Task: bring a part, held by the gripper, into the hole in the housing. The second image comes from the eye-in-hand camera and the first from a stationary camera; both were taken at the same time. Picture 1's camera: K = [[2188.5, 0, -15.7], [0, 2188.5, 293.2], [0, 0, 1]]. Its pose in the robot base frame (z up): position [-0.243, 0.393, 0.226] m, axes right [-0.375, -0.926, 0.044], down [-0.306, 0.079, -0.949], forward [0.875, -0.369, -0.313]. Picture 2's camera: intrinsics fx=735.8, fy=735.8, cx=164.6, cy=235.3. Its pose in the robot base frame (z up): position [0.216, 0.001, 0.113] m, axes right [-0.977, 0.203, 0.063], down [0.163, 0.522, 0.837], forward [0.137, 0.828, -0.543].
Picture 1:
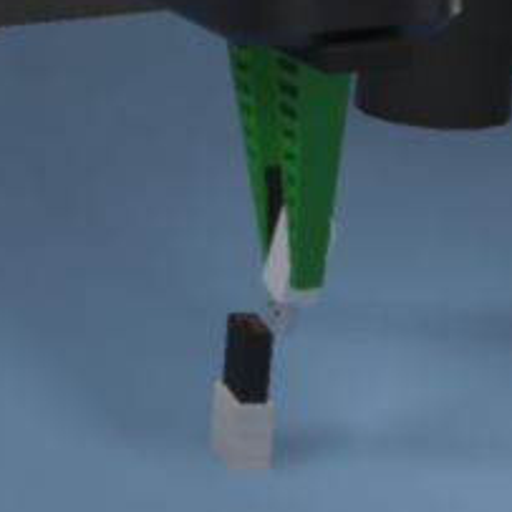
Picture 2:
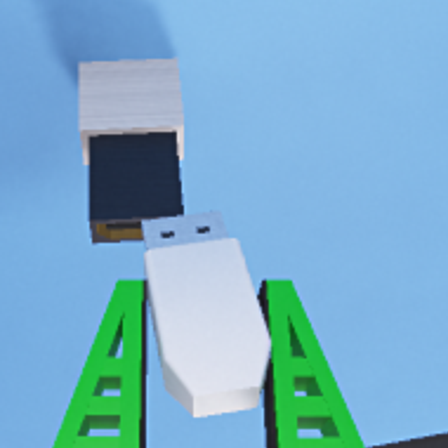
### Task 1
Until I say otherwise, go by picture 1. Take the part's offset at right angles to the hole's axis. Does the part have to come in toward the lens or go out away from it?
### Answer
out
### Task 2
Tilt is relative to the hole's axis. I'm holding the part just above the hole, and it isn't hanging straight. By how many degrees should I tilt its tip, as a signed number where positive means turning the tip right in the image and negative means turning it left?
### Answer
11°
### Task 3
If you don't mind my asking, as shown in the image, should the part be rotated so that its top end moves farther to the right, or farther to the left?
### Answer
Its top end should move 11° farther to the left.
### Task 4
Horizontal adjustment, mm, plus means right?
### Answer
-7.0 mm
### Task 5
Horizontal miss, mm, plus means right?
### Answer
7.0 mm
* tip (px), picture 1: (277, 324)
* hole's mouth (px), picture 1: (250, 323)
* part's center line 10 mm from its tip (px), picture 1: (287, 290)
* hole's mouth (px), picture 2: (137, 230)
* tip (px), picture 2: (180, 223)
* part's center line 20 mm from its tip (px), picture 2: (203, 313)
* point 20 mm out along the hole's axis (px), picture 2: (142, 328)
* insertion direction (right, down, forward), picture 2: [-0.06, -0.84, 0.54]
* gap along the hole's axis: 2.3 mm
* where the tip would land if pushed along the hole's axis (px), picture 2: (179, 213)
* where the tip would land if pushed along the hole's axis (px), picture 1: (276, 332)
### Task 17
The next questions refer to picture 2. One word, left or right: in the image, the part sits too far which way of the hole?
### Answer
right
